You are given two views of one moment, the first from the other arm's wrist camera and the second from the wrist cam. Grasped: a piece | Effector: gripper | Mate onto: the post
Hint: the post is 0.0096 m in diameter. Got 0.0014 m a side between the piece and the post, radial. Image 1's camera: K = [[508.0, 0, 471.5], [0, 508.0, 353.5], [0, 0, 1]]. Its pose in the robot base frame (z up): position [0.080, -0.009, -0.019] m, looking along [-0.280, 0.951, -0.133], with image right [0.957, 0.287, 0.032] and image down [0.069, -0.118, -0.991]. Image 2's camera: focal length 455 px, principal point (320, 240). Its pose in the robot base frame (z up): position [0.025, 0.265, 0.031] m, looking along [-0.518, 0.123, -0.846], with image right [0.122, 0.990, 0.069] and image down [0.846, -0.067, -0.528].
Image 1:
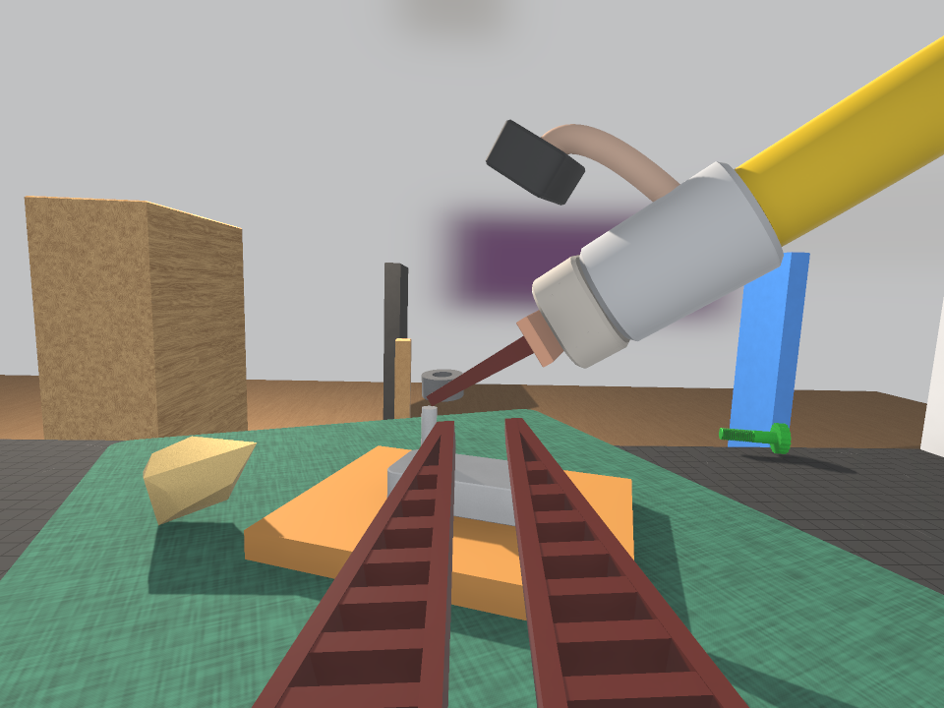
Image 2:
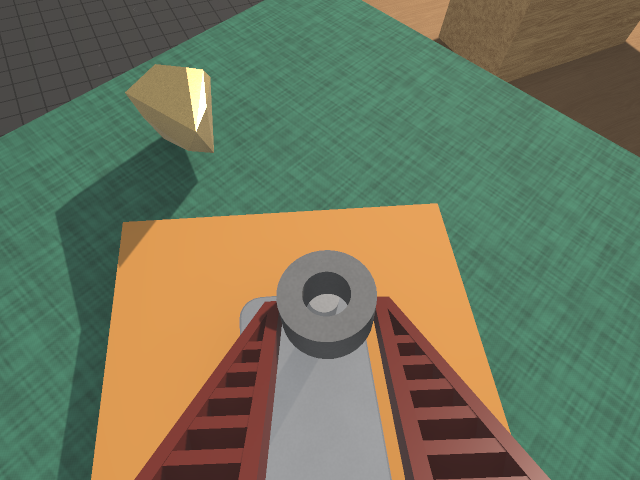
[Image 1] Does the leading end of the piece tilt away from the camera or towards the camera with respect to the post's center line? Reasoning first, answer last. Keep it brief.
If it were straight, the piece would be seen about 78° from end-on
It's seen about 72° from end-on
Its rear end leans 78 - 72 = 6° towards the camera, so its leading end points away from the camera
=> away
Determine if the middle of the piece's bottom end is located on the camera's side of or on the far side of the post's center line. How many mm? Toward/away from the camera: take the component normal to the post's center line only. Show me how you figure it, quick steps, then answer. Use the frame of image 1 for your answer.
Image 1: leading end at (442, 395), post at (429, 407)
Image 2: leading end at (327, 314), post at (323, 297)
Let g be the gap along the axis, d the offset away from image 1's camera, and s the offset to the right in image 1
s ≈ 8.2 mm
In image 1 it looks 7.6 mm out along the axis: 0.97 g + 0.24 d = 7.6
In image 2 it looks 1.8 mm across the axis (right is positive): 0.8 d + 0.6 s = 1.8
Solving: g = 8.8 mm, d = -3.9 mm
=> camera's side, 3.9 mm
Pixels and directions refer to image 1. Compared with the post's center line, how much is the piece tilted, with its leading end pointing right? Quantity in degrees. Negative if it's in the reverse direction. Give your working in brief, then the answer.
Leading end at (442, 395)
10 mm back along its center line: (442, 379)
If it were straight, that would be at (443, 379)
The difference has a component of 0.8 px left
At about 1.63 px/mm, that's 0.8 / 1.63 = 0.5 mm
Its rear end leans asin(0.5 / 10) = 3° that way, so its leading end points right
=> +3
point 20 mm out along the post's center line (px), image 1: (430, 376)
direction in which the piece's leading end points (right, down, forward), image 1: [0.01, 0.97, 0.22]
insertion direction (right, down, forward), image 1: [-0.03, 0.99, 0.13]
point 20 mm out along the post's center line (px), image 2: (329, 266)
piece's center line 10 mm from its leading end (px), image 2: (326, 299)
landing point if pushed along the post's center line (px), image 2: (324, 325)
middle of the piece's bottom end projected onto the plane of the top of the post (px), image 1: (442, 409)
